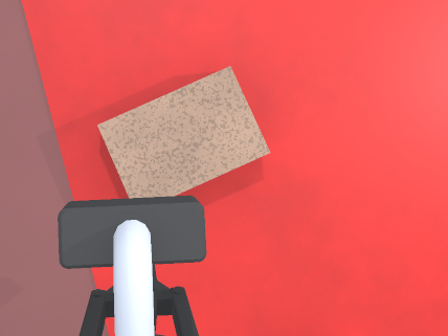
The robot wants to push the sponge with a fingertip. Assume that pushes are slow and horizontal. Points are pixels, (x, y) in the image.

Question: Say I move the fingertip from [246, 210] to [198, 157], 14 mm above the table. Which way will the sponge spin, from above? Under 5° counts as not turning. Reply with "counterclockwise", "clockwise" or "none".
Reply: none
